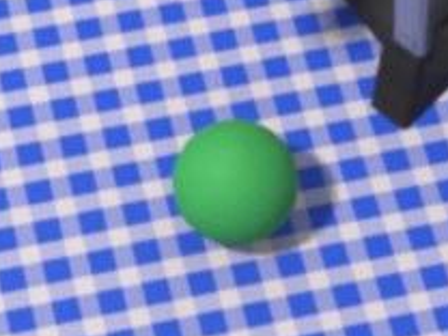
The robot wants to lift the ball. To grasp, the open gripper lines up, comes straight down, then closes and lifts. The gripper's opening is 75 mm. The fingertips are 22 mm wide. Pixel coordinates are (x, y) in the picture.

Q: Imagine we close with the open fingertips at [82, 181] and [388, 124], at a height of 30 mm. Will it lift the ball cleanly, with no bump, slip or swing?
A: No
